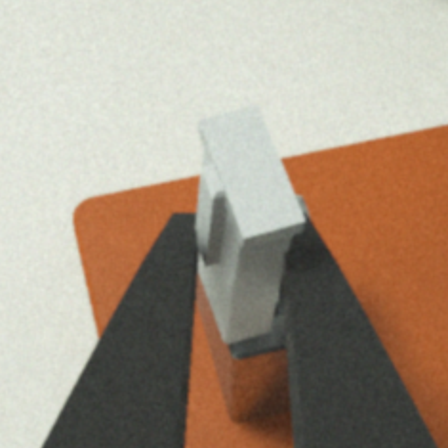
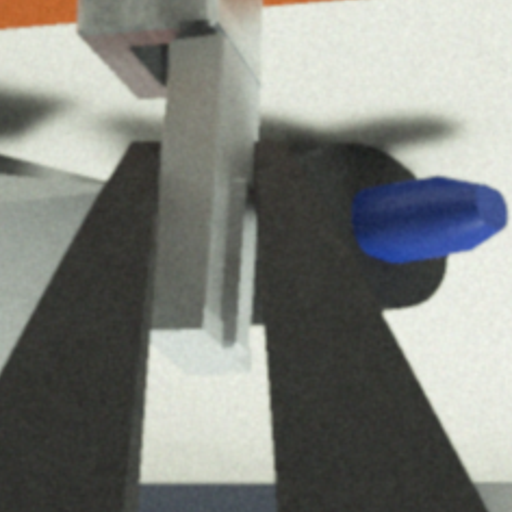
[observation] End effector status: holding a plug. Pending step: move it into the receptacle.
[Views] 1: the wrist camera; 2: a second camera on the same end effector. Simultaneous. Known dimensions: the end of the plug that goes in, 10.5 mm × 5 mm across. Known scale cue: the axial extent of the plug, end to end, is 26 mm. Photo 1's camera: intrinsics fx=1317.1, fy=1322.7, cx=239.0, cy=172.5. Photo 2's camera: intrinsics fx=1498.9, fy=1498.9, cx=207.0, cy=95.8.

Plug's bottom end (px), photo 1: (231, 293)
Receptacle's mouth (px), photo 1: (268, 271)
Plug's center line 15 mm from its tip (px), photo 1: (241, 227)
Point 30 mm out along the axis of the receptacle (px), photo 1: (280, 88)
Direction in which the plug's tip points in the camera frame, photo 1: [-0.07, 0.48, 0.87]
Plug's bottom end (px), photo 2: (217, 62)
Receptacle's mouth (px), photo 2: (173, 65)
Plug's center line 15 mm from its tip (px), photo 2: (205, 222)
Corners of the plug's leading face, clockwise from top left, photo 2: (169, 37), (225, 31), (262, 86), (210, 91)
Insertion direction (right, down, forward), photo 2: [0.01, -0.94, 0.33]
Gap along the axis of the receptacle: 0.8 mm
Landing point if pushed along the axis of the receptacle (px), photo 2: (217, 53)
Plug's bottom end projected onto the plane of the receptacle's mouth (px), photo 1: (231, 297)

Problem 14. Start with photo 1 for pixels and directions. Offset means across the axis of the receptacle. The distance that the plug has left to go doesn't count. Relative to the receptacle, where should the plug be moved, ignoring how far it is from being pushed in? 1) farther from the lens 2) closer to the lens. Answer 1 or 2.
1

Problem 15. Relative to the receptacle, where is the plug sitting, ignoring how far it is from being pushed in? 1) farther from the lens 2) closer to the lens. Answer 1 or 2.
2

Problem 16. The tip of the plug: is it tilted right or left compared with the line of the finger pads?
Left

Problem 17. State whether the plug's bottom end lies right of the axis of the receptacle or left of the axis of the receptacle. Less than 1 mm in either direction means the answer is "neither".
Left

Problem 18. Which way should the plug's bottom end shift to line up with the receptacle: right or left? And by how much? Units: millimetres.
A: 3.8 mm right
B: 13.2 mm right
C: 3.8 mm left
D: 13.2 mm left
A

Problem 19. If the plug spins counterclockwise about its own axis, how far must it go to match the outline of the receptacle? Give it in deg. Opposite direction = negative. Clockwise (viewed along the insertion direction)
-4.7

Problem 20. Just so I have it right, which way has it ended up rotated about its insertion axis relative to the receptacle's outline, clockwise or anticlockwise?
Anticlockwise

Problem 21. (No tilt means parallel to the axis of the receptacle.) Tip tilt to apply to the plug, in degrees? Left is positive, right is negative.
-3.5°

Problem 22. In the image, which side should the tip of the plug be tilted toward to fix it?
Right

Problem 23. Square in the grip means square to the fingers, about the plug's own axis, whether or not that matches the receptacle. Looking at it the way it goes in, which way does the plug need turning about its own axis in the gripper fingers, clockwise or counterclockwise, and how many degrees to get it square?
19.1° clockwise

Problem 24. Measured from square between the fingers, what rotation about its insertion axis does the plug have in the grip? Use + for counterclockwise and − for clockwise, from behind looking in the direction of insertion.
19.1°

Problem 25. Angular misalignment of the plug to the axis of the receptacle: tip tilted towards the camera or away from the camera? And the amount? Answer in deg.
6.9° away

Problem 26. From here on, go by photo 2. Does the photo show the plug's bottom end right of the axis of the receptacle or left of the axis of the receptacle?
Right

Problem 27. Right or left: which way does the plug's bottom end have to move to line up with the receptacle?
Left
